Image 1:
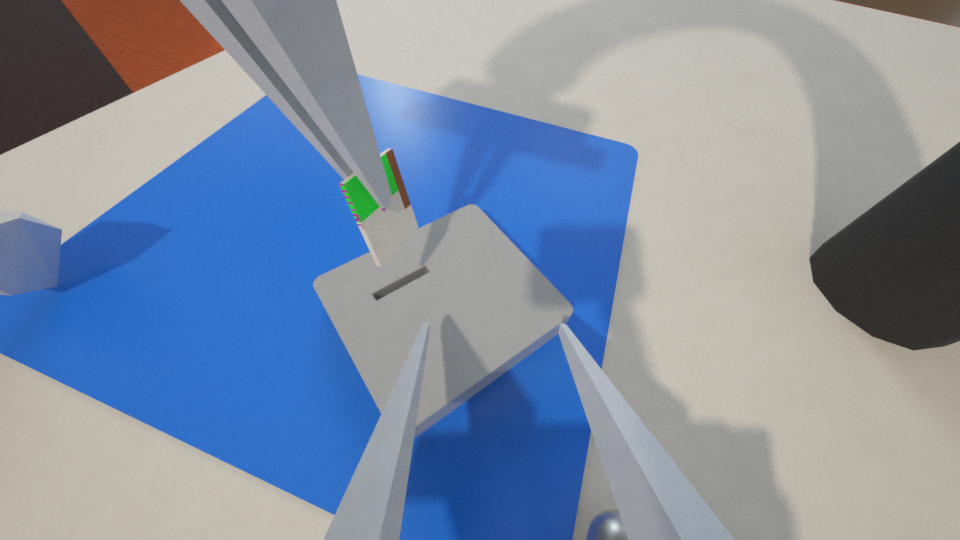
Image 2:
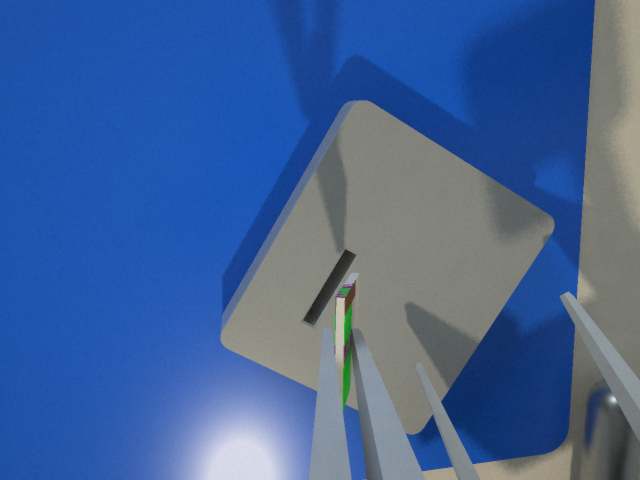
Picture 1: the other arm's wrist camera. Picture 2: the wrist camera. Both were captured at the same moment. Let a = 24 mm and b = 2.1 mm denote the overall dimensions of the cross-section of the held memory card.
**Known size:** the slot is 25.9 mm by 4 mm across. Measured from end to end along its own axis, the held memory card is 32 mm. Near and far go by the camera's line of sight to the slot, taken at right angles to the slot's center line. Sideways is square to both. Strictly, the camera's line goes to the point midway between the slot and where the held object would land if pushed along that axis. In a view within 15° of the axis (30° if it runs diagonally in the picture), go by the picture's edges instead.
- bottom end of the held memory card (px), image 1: (398, 245)
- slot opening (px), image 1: (401, 281)
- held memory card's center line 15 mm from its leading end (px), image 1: (385, 211)
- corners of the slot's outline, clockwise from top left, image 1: (371, 293), (425, 265), (430, 271), (376, 300)
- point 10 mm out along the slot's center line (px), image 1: (398, 268)
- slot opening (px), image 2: (329, 288)
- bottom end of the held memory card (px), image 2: (354, 318)
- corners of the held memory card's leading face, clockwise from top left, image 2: (351, 272), (359, 273), (357, 363), (349, 363)
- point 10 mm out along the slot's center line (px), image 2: (335, 299)
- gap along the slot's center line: 26.1 mm
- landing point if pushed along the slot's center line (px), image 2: (337, 286)
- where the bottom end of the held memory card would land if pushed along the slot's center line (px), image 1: (407, 283)
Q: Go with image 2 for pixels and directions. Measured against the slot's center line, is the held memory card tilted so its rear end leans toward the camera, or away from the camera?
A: toward
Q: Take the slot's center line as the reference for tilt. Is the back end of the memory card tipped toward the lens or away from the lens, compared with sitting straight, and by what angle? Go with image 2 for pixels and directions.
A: Toward the lens, 15°
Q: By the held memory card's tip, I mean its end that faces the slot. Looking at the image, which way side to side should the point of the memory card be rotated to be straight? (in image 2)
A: Left
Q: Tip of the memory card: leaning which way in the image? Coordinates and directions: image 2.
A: Right
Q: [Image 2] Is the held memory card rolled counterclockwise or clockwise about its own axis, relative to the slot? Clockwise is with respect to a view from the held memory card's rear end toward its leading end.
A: counterclockwise
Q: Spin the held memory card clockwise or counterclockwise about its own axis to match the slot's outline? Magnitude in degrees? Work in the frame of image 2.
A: clockwise, 30°
